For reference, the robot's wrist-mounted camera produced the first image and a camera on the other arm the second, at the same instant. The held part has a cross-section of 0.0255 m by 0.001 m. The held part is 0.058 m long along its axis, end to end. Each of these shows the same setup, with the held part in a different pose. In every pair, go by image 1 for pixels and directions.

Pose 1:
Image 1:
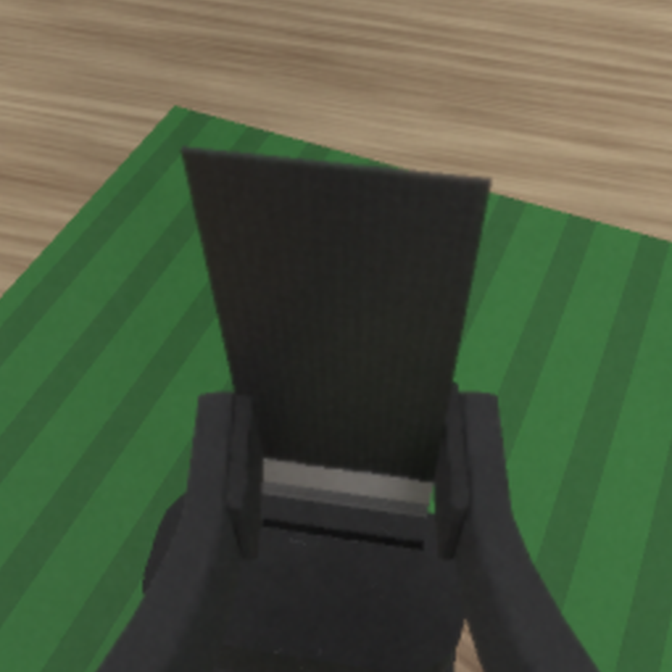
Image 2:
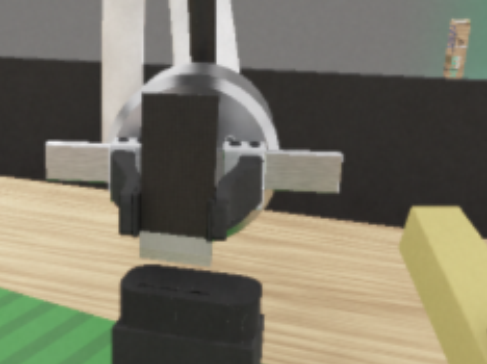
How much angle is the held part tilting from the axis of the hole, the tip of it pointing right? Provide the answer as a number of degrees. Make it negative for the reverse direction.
0

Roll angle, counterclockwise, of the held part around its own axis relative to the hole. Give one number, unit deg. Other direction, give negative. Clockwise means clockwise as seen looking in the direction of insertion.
0

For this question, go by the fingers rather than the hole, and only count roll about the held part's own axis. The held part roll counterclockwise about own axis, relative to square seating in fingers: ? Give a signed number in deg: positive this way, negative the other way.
-9

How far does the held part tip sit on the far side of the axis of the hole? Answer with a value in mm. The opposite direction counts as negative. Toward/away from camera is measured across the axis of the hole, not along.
0.1

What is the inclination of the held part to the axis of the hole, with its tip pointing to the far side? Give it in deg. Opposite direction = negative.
0
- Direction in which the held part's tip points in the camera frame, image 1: [0.00, 0.51, 0.86]

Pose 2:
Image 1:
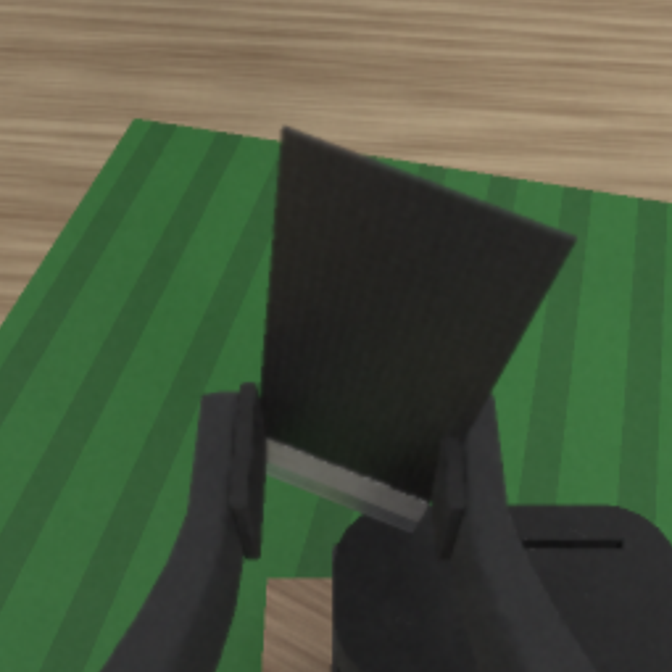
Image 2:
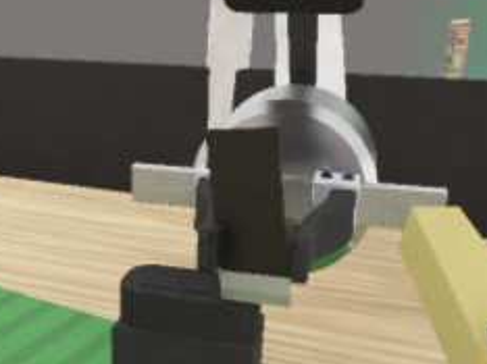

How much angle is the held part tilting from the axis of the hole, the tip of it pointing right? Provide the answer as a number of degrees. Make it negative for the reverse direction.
-9

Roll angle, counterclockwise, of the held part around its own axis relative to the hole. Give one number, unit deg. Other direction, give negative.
-20

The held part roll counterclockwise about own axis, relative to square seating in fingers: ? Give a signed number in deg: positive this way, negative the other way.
-20
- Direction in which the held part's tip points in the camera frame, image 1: [-0.15, 0.48, 0.87]

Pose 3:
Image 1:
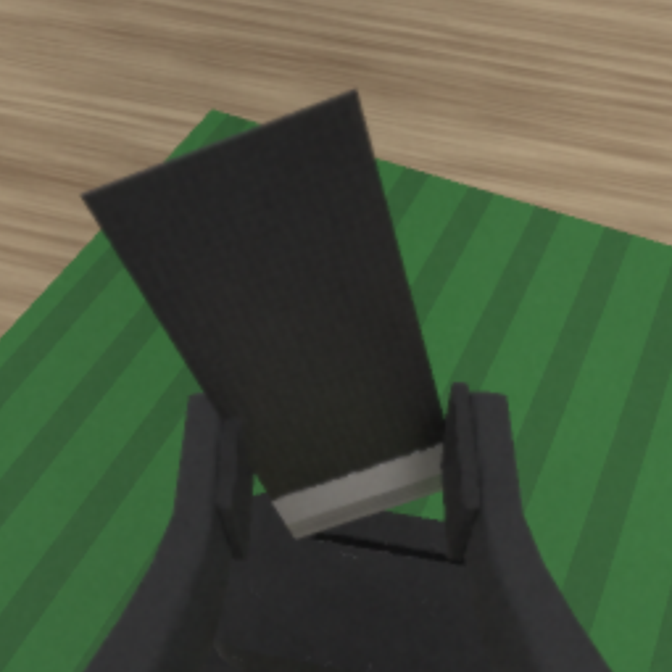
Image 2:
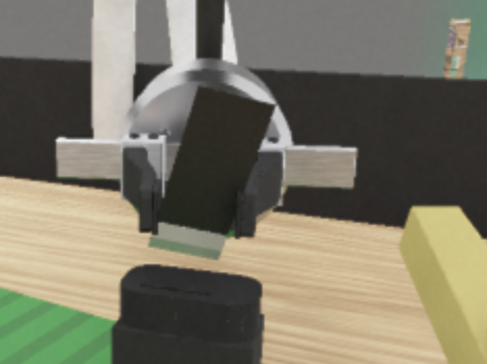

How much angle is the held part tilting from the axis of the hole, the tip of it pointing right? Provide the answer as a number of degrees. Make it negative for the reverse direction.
16

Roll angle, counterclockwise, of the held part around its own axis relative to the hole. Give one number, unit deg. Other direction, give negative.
23

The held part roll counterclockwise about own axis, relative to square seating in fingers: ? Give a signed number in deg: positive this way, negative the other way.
11

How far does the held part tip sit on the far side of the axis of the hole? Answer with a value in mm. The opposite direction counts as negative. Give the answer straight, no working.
-0.5

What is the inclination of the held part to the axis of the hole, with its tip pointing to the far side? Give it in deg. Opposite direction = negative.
-5
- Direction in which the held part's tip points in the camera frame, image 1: [0.27, 0.59, 0.76]

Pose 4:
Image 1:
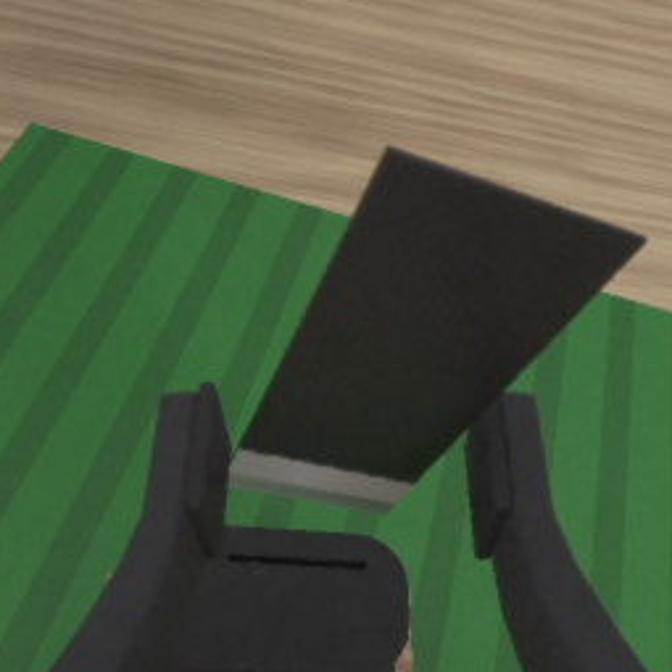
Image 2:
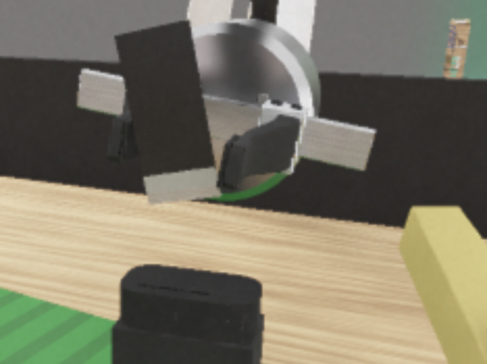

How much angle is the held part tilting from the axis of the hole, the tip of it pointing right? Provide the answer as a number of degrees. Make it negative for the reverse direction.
-13

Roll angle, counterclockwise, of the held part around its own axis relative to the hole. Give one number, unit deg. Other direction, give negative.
0

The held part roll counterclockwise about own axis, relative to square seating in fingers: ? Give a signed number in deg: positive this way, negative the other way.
0

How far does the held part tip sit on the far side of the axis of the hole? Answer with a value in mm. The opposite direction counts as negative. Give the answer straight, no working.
-4.0
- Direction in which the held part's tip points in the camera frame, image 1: [-0.37, 0.47, 0.80]

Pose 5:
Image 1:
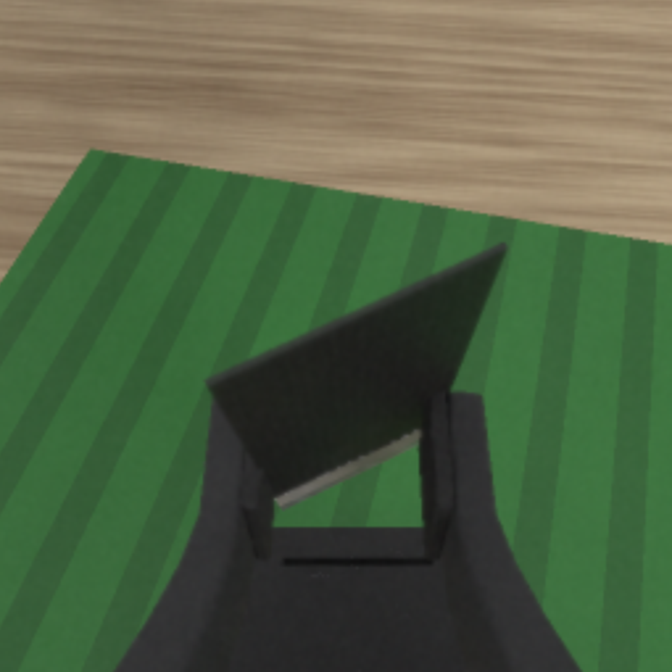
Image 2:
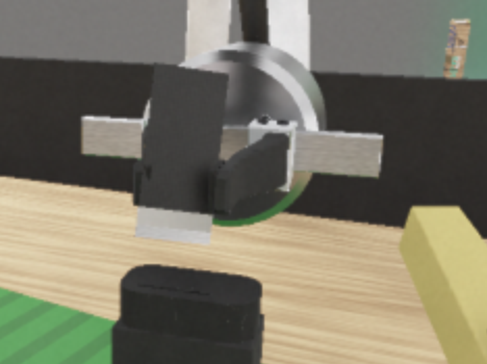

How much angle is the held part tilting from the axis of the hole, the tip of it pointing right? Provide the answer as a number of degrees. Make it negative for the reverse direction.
0

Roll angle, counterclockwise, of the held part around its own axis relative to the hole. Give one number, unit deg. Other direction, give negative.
26

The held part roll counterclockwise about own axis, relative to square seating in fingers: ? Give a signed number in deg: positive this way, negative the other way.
26

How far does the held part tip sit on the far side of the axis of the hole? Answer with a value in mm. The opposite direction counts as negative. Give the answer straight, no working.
5.9

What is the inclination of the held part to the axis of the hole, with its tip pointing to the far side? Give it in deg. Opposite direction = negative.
19
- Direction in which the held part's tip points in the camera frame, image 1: [0.01, 0.21, 0.98]
